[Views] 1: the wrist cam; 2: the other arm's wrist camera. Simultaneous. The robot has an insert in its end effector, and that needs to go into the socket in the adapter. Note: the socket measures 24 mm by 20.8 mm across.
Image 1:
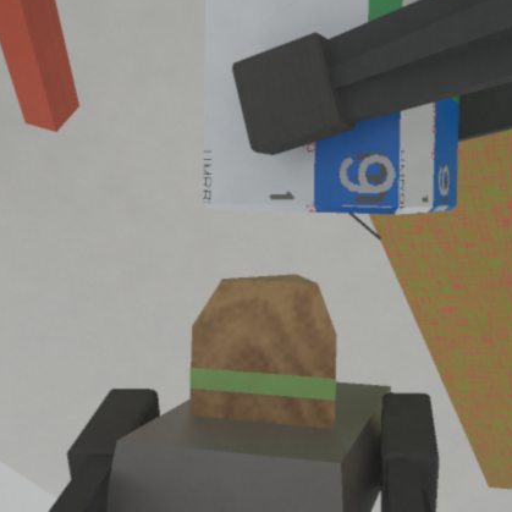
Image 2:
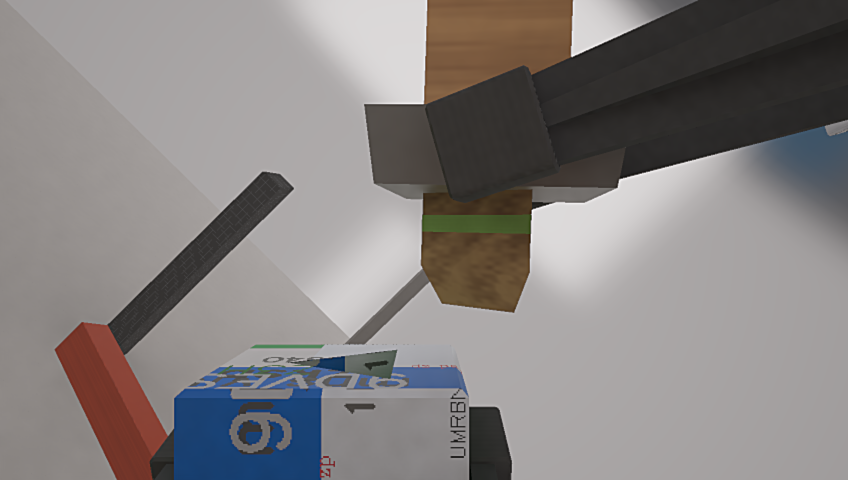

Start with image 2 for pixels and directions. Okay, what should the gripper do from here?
Twist the insert 8° counterclockwise, as seen from its back end. Move the insert 25.2 mm left. Then slide it straight in.
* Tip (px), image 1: (279, 278)
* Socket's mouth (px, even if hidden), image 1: (338, 210)
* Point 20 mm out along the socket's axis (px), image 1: (336, 308)
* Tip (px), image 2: (488, 306)
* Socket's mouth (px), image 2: (358, 362)
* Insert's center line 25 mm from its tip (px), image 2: (493, 177)
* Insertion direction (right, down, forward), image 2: [0.00, 1.00, 0.00]
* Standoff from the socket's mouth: 10.9 mm
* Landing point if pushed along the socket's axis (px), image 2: (488, 362)
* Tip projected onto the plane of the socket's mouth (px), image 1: (280, 212)
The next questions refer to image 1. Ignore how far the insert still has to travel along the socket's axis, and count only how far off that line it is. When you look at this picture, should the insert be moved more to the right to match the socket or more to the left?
right
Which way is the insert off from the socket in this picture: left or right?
left
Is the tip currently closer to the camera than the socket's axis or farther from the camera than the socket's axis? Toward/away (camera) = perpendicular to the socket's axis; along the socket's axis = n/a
Closer
